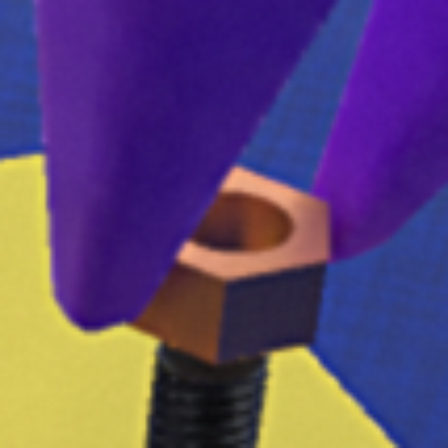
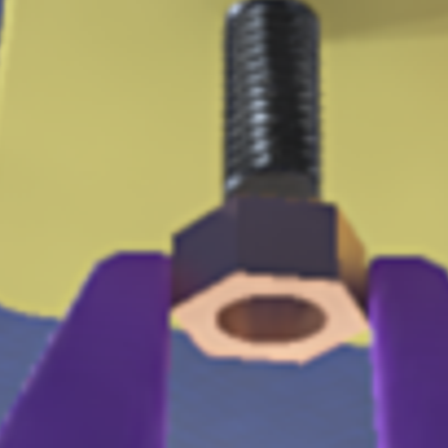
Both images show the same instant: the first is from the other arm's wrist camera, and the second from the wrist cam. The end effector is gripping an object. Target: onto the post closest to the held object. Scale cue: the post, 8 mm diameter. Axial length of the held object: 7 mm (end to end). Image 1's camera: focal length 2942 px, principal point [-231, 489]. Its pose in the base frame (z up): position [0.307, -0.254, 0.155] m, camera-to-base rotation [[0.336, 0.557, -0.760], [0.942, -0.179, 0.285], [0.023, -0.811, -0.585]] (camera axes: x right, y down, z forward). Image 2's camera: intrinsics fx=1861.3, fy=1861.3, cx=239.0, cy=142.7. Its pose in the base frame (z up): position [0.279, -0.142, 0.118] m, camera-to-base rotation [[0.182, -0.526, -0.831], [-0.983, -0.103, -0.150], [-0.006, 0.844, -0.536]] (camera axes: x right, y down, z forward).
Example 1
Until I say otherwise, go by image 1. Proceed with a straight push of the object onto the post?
Yes. It's lined up and straight, so guide it straight on.
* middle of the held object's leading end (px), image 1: [220, 308]
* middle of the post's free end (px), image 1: [213, 351]
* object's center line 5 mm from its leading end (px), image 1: [228, 244]
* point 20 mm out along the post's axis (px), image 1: [247, 90]
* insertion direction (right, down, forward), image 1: [-0.02, 0.81, 0.58]
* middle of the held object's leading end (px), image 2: [270, 238]
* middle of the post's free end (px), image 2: [272, 199]
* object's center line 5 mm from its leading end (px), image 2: [271, 298]
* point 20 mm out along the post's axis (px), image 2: [273, 445]
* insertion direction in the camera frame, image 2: [0.01, -0.84, 0.54]
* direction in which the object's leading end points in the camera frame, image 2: [0.00, -0.85, 0.53]
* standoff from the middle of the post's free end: 0.34 cm
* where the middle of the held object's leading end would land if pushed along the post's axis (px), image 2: [270, 199]
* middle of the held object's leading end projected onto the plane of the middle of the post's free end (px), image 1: [214, 350]
